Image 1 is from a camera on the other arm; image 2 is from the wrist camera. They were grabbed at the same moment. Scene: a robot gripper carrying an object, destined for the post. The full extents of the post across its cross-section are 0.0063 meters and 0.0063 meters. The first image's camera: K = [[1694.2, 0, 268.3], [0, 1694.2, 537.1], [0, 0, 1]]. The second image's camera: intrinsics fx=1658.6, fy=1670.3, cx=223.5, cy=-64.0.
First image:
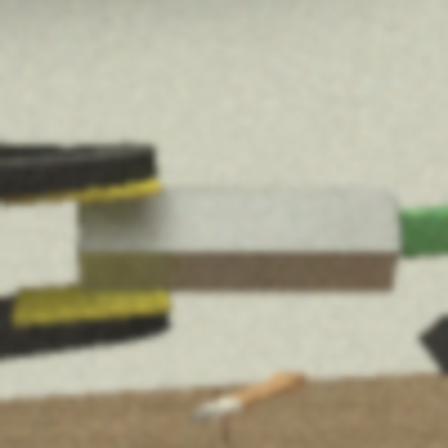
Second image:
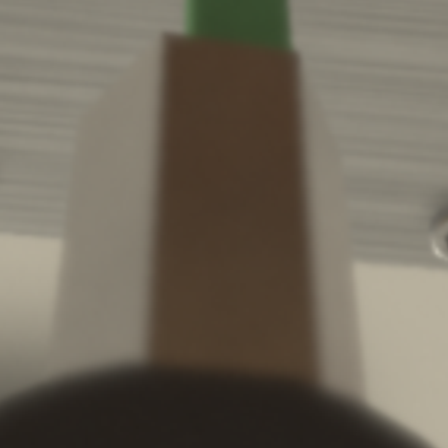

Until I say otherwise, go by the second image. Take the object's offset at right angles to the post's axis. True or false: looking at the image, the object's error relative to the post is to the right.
False
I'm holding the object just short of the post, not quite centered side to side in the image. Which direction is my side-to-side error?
Leftward.
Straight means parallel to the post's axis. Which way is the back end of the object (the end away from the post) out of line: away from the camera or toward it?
Away from the camera
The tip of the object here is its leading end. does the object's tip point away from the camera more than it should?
no
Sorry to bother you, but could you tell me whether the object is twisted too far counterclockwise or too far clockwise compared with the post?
Clockwise
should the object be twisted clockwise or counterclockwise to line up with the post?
counterclockwise
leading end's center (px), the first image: (390, 238)
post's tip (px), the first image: (399, 234)
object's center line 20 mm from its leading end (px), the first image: (247, 238)
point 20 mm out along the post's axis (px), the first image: (257, 246)
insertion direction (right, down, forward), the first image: [0.99, -0.10, 0.10]
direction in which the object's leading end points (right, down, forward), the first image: [0.99, -0.02, 0.12]
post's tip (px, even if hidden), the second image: (237, 125)
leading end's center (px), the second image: (211, 134)
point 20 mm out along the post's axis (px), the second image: (243, 345)
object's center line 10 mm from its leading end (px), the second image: (209, 248)
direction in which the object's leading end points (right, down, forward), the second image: [0.00, -0.50, 0.87]
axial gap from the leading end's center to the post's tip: 1.6 mm
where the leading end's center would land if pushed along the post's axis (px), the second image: (211, 119)
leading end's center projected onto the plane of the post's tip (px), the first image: (401, 237)
